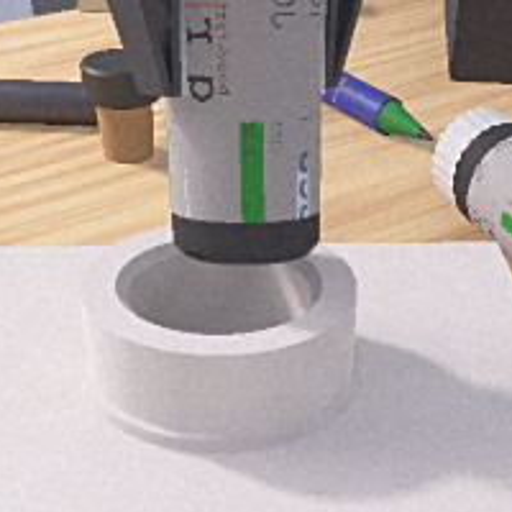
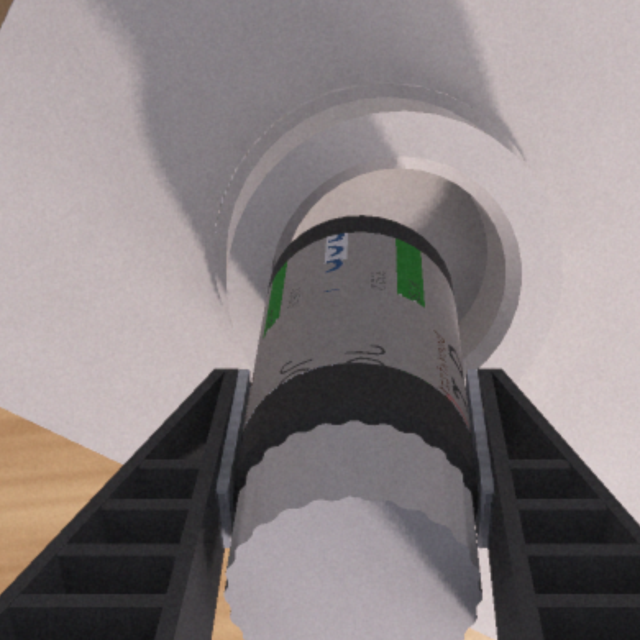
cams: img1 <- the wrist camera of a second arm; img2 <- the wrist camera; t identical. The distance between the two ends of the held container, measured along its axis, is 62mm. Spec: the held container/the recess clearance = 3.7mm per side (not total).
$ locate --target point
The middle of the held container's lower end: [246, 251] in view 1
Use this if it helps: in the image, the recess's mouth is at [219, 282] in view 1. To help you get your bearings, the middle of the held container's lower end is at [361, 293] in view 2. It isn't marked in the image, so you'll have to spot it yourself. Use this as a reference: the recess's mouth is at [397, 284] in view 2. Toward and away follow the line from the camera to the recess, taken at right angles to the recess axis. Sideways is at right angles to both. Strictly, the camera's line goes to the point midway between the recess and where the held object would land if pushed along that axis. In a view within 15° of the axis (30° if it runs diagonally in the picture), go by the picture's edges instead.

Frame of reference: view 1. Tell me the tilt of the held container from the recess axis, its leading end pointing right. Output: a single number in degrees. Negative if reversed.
0

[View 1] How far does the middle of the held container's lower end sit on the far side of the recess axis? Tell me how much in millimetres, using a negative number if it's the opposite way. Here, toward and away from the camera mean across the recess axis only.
3

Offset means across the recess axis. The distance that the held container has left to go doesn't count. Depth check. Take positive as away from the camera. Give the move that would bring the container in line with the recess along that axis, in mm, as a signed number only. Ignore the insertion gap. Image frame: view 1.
-3

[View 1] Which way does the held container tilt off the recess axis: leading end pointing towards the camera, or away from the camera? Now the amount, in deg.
14° towards
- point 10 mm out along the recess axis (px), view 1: [217, 229]
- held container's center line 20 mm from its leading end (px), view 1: [243, 131]
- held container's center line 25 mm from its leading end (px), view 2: [358, 389]
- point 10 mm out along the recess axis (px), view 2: [408, 304]
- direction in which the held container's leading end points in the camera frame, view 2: [0.00, -0.56, 0.83]
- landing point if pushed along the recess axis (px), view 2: [357, 285]
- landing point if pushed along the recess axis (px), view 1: [247, 273]

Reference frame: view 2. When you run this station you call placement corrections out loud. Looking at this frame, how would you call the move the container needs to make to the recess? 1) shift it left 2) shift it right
2

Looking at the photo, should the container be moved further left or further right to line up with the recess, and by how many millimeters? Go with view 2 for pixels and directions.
Further right, 6 mm
